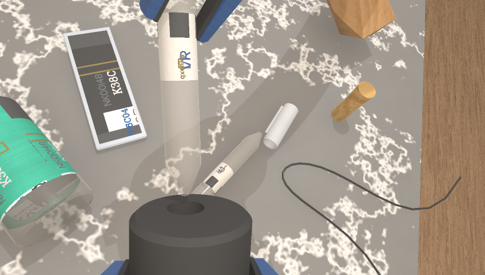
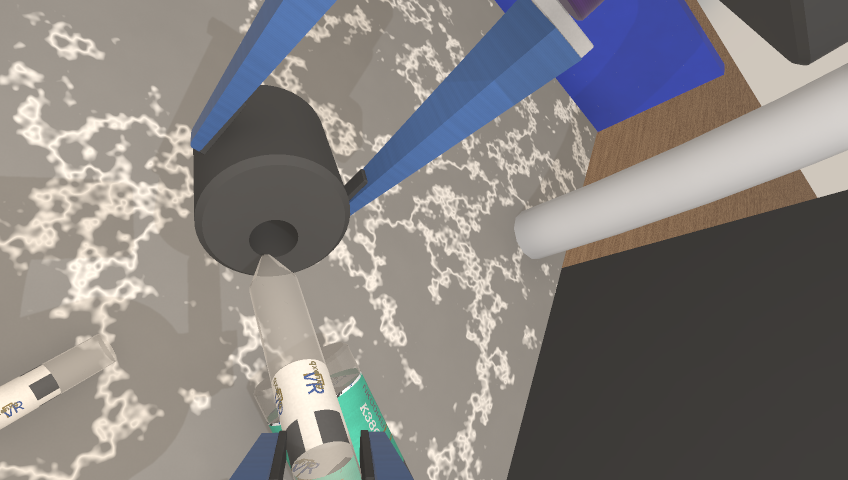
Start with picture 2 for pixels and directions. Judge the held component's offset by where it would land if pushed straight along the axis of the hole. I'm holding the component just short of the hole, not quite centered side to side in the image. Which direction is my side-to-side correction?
Rightward.

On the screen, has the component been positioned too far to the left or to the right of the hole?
It has been positioned too far to the left.

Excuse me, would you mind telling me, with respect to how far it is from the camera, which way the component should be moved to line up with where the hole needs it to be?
Nearer the camera

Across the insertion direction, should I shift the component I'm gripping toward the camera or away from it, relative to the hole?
I should shift it toward the camera.

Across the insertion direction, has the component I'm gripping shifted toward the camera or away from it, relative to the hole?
It has shifted away from the camera.

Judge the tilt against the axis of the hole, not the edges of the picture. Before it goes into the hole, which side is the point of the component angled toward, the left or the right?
It's angled toward the left.

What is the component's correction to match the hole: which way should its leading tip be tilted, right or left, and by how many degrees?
Right, 4.6 degrees
